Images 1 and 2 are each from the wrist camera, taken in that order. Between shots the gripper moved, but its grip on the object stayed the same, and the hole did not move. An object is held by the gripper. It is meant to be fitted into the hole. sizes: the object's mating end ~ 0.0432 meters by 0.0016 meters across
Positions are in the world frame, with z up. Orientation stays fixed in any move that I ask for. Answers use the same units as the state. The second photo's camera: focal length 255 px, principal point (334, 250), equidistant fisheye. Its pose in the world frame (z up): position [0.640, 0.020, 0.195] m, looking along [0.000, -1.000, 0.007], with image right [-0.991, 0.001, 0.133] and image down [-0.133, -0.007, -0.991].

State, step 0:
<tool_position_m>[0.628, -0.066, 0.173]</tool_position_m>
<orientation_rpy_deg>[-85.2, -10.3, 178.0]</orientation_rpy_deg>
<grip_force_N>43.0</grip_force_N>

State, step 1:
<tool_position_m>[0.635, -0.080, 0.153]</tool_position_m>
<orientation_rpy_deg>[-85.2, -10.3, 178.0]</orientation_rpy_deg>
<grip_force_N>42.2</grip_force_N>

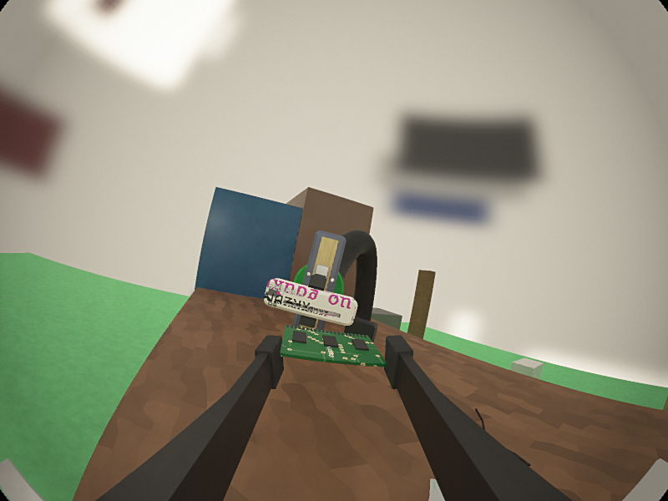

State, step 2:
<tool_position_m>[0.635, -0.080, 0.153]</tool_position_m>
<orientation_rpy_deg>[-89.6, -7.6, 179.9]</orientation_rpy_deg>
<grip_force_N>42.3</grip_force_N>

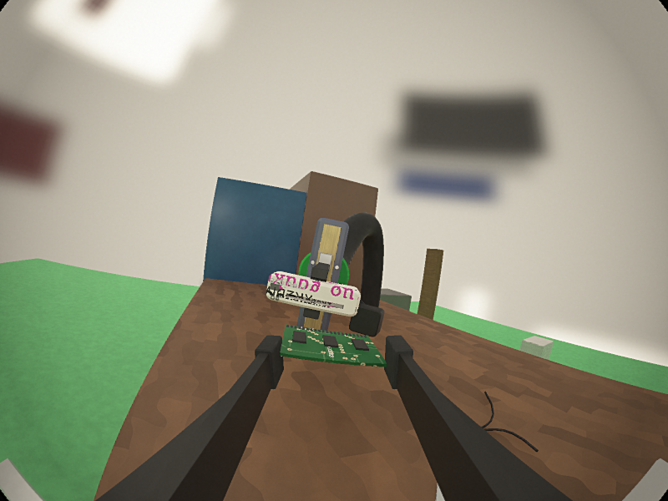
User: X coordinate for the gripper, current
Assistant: 0.635 m

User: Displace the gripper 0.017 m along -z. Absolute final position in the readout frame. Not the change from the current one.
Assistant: [0.635, -0.080, 0.136]

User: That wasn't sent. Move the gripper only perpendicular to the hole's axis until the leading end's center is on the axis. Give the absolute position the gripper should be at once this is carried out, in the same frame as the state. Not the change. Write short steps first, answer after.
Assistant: Now at [0.635, -0.080, 0.153]
Move by [0.012, 0.000, 0.001]
x: 0.635 + 0.012 = 0.647
y: -0.080 + 0.000 = -0.080
z: 0.153 + 0.001 = 0.154
Answer: [0.647, -0.080, 0.154]
